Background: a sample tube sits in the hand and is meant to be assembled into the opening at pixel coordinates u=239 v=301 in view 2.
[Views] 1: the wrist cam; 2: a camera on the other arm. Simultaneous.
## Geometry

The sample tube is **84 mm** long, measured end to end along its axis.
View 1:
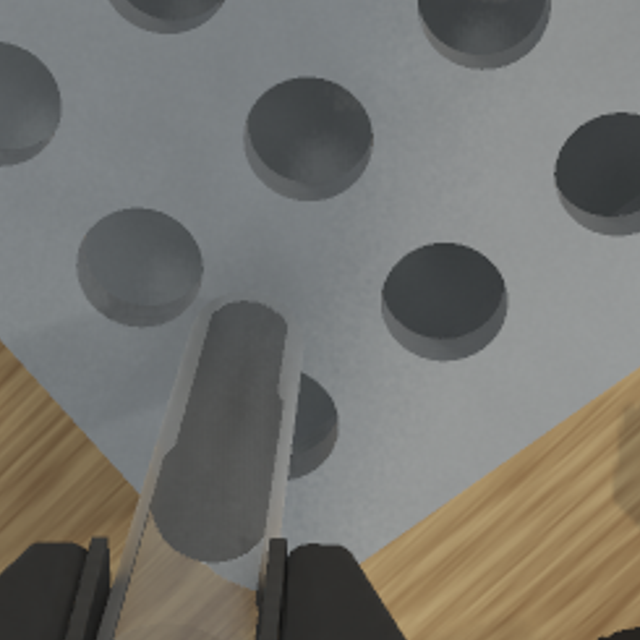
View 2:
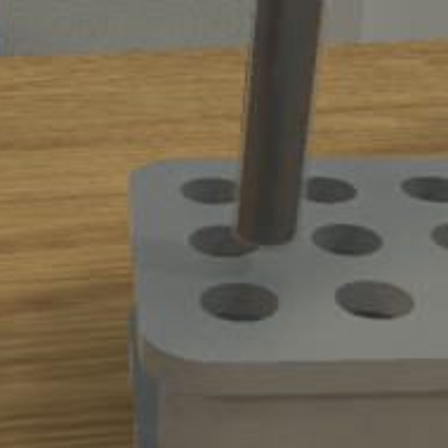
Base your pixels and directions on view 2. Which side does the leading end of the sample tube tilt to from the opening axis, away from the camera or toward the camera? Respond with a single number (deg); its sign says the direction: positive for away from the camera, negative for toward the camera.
-3
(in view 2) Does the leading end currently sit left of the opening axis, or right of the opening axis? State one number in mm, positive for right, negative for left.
+4.3
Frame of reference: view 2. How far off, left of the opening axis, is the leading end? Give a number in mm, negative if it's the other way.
-4.3
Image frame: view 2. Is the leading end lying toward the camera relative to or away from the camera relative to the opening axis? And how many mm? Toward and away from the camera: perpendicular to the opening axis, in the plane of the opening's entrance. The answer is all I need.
Away, 13.8 mm
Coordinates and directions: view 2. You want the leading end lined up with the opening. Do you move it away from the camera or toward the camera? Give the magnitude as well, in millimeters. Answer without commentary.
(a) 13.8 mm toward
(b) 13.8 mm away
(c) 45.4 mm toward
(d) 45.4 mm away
a
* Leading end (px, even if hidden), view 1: (246, 342)
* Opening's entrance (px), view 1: (276, 424)
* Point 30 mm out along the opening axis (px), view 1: (261, 542)
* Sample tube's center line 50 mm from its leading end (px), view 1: (208, 519)
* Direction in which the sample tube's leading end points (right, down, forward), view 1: [0.03, -0.21, 0.98]
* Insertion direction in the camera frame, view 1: [0.03, -0.27, 0.96]
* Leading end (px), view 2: (265, 238)
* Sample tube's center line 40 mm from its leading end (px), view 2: (286, 38)
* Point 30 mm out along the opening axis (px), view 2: (248, 156)
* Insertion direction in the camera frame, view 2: [-0.02, 0.85, 0.53]
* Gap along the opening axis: 7.1 mm
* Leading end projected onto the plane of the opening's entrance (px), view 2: (262, 270)
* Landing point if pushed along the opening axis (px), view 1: (250, 320)
